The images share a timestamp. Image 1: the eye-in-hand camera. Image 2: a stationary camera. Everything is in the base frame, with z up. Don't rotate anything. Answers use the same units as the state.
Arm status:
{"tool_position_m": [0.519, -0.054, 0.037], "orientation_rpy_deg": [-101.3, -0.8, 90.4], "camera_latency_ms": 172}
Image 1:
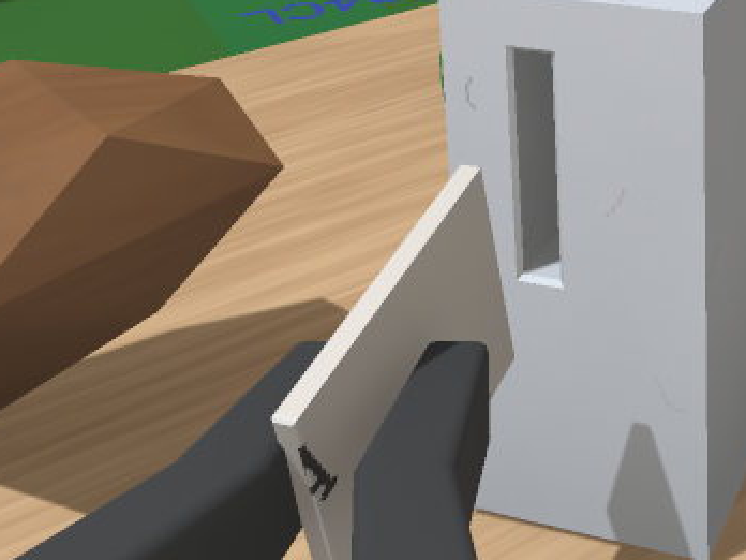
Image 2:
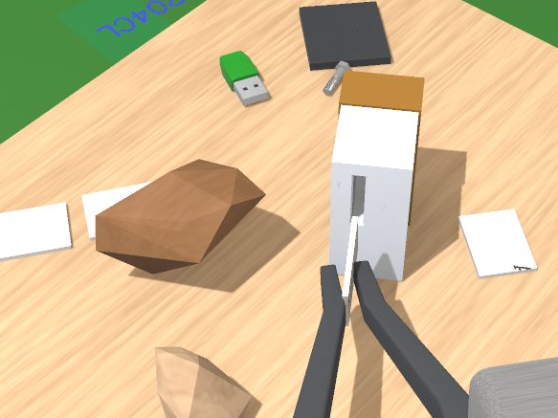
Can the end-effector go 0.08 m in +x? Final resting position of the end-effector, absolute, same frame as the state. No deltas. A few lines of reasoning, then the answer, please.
Now at [0.519, -0.054, 0.037]
Move by [0.080, 0.000, 0.000]
x: 0.519 + 0.080 = 0.599
y: -0.054 + 0.000 = -0.054
z: 0.037 + 0.000 = 0.037
So: [0.599, -0.054, 0.037]
